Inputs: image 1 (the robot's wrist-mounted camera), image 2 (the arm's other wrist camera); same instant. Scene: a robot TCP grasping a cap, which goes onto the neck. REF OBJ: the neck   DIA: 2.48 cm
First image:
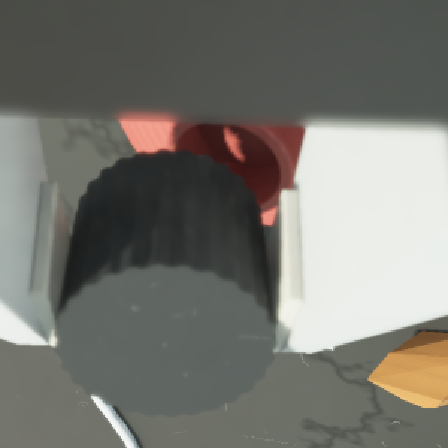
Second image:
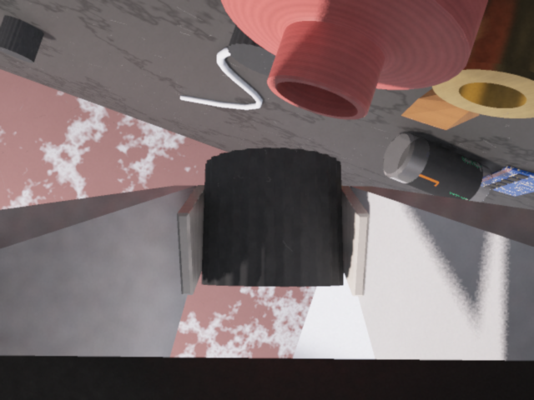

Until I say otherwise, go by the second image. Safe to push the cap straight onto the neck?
Not yet. Swing the cap's tail end 18 degrees to the left and 9 degrees further from the camera, pivoting on its leading end. Move the cap 4.6 mm to the right. Then slide it straight on.
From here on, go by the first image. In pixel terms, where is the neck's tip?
(226, 167)
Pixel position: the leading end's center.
(169, 228)
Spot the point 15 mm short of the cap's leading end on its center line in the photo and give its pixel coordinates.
(167, 289)
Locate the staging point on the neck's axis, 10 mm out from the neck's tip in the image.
(209, 203)
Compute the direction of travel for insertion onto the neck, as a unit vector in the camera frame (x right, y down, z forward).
[0.33, -0.71, 0.63]
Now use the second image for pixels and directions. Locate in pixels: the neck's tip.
(316, 100)
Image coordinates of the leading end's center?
(273, 166)
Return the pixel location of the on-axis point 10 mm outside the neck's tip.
(302, 140)
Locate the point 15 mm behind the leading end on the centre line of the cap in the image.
(272, 230)
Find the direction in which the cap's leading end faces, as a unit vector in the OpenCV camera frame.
[0.01, -0.99, 0.17]
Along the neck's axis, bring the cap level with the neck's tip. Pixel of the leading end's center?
(297, 94)
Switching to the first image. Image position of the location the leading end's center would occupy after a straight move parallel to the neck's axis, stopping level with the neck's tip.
(202, 160)
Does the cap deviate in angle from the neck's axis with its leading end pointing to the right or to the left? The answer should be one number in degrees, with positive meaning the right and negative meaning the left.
-15
